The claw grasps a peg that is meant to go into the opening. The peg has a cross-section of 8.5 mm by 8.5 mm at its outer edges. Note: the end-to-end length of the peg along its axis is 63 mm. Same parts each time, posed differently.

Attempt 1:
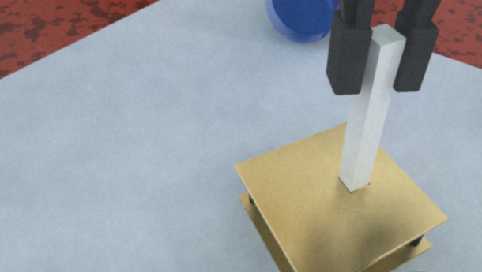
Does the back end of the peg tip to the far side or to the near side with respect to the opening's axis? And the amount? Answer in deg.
0.1° to the near side
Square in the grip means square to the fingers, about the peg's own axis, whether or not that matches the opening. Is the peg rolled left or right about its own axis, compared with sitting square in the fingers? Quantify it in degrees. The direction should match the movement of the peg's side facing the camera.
20.0° right
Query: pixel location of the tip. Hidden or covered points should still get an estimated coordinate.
(353, 179)
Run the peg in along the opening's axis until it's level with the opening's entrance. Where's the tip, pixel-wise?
(353, 180)
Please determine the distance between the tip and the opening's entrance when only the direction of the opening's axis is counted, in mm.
0.2

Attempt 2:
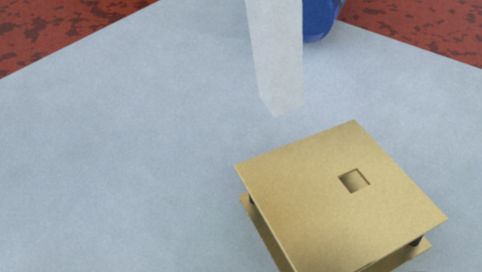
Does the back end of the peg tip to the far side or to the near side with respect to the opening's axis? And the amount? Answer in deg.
8.2° to the near side
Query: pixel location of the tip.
(281, 100)
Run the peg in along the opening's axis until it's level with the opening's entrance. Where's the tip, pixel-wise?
(282, 208)
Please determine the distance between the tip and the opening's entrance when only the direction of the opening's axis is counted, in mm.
50.6

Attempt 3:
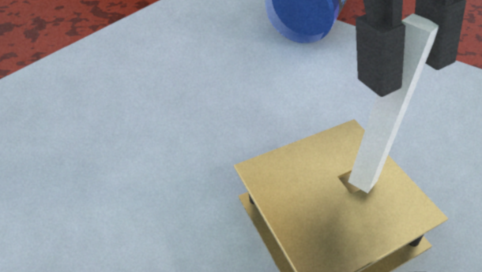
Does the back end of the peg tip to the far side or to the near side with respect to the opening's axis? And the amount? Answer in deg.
7.5° to the far side
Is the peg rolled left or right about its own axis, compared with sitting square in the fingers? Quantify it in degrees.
25.9° right
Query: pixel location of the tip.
(362, 181)
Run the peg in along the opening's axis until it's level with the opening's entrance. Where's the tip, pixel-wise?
(361, 185)
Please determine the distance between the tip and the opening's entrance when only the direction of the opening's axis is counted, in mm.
2.7

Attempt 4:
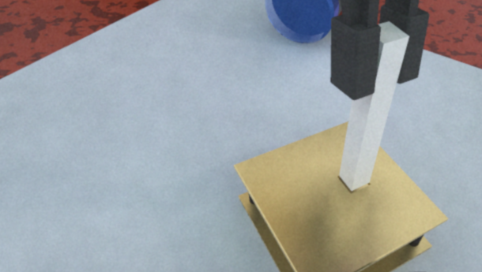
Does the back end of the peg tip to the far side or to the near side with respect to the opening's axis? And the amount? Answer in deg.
0.0°
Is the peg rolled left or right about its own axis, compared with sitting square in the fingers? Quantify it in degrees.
0.0°
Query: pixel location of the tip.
(354, 179)
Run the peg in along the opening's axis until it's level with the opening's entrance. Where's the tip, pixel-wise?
(353, 180)
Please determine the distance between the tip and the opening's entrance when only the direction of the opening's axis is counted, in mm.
0.9

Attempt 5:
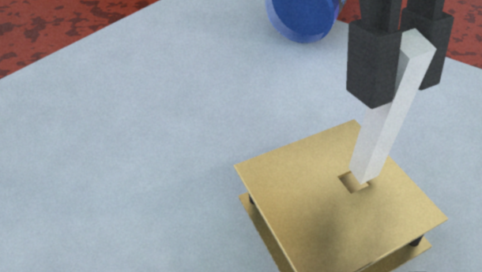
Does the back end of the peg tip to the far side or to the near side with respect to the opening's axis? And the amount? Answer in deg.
8.1° to the near side
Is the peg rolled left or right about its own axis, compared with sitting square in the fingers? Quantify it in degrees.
0.2° right
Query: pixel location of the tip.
(363, 171)
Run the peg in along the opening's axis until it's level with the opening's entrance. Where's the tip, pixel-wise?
(362, 177)
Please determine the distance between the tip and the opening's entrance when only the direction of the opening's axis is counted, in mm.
3.6

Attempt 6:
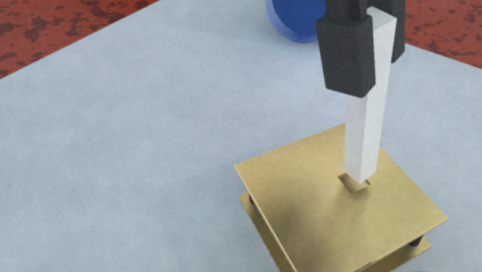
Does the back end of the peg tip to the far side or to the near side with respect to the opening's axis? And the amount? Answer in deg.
2.4° to the near side
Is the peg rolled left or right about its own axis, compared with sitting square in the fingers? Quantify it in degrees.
15.3° left
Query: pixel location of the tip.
(359, 171)
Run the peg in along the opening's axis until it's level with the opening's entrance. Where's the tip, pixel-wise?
(357, 180)
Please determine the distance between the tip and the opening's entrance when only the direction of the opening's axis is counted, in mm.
5.5

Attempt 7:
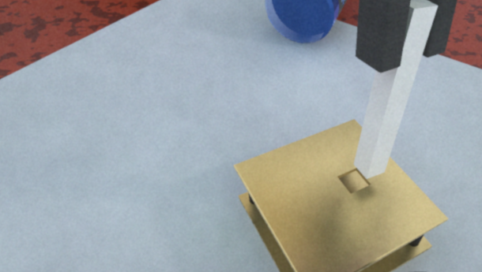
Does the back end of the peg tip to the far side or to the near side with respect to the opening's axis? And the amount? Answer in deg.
6.2° to the far side
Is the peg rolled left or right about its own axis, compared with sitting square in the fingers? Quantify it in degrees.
1.1° left
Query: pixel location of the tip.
(369, 168)
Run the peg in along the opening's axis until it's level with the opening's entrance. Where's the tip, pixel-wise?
(366, 179)
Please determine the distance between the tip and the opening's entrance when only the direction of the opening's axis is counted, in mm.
6.8

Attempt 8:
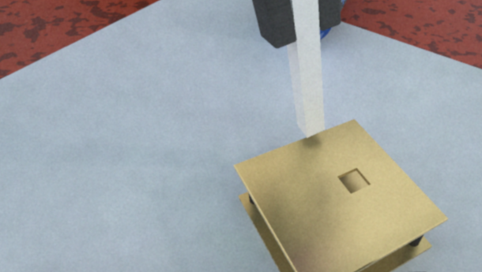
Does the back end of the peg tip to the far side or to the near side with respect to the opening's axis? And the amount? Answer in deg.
4.4° to the near side
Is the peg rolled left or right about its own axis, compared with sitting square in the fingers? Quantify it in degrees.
1.1° left
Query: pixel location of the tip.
(310, 127)
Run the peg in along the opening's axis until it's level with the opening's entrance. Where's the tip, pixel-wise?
(310, 134)
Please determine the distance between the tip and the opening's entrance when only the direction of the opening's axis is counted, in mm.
4.0
